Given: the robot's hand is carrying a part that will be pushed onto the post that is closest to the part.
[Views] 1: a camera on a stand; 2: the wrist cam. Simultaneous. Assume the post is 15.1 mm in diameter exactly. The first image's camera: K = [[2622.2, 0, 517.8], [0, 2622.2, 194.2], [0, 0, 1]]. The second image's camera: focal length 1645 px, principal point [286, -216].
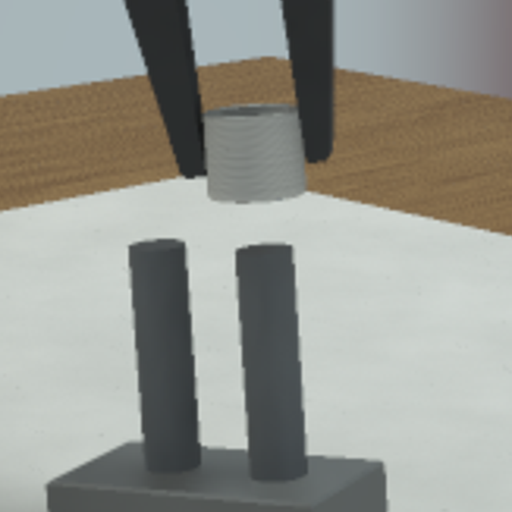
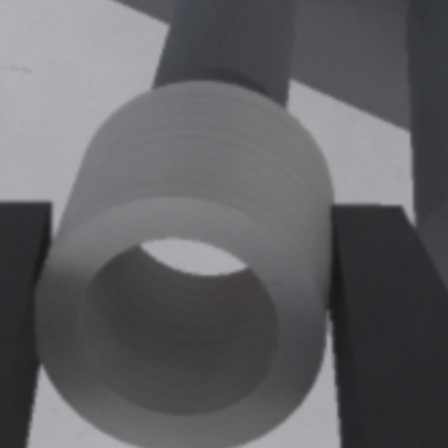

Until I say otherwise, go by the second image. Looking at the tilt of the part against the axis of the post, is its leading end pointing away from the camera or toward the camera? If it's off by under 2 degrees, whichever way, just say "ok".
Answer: ok
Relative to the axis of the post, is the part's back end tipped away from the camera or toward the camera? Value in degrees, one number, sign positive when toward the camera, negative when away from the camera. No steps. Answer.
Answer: 0
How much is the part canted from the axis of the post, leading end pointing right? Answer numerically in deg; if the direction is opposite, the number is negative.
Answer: 0
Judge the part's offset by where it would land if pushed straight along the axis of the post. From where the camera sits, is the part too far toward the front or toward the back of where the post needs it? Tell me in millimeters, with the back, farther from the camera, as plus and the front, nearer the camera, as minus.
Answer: -1 mm
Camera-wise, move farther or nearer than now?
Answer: Farther
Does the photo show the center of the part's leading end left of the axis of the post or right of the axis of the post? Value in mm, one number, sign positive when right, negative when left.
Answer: +1
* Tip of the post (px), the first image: [264, 249]
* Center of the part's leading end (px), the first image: [257, 194]
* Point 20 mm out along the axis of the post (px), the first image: [258, 173]
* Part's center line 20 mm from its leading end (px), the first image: [252, 117]
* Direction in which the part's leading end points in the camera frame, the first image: [0.04, 0.98, 0.18]
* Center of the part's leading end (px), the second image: [205, 197]
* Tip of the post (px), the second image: [212, 132]
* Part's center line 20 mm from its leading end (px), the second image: [180, 317]
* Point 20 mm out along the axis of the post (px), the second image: [192, 233]
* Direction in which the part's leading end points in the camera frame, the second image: [0.06, -0.27, 0.96]
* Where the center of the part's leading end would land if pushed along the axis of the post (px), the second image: [219, 126]
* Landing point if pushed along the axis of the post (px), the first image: [261, 250]
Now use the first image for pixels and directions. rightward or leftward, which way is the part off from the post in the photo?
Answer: leftward
